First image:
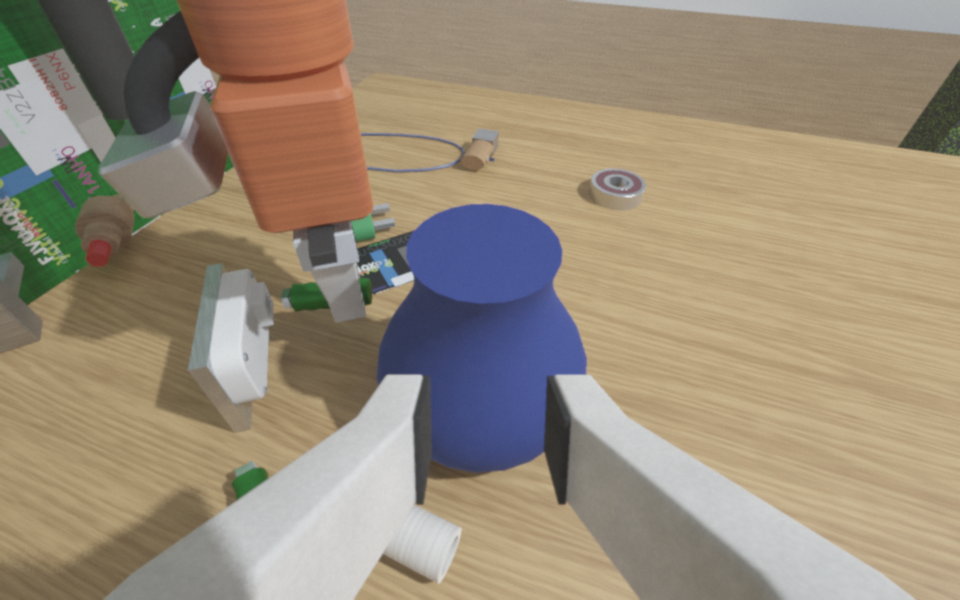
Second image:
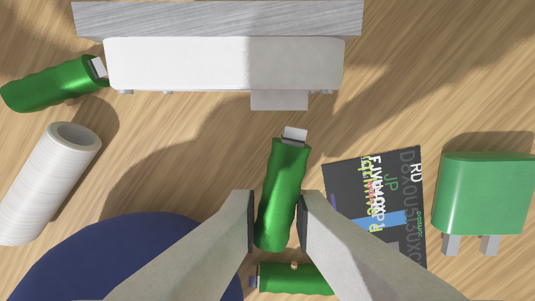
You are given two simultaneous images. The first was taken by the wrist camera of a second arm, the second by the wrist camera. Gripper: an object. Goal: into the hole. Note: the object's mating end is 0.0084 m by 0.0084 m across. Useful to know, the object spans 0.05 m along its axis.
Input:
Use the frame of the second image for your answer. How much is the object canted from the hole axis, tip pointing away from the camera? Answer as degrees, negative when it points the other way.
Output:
+3
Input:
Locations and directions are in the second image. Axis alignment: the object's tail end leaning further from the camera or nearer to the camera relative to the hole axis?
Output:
nearer
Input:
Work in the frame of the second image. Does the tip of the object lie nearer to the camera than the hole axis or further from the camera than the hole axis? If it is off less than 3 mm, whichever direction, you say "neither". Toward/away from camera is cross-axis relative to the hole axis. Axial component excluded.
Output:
further
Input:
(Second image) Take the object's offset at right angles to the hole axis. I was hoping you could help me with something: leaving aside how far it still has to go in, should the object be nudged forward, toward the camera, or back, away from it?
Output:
forward
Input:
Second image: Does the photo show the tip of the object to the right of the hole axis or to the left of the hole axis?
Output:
right
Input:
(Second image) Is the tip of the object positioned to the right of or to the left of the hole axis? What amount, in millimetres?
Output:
right, 6 mm
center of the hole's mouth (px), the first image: [268, 303]
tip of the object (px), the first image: [284, 298]
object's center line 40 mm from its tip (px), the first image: [352, 292]
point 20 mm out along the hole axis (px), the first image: [305, 296]
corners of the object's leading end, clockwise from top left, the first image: [283, 289], [287, 298], [284, 308], [280, 298]
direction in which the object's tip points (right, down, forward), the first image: [-1.00, 0.08, -0.04]
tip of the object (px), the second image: [295, 126]
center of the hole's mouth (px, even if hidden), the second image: [278, 108]
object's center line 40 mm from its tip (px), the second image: [273, 220]
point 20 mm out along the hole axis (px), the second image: [277, 162]
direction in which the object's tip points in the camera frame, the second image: [0.20, -0.96, -0.21]
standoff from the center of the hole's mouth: 7 mm
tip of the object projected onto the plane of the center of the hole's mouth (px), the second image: [295, 108]
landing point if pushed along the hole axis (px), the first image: [271, 301]
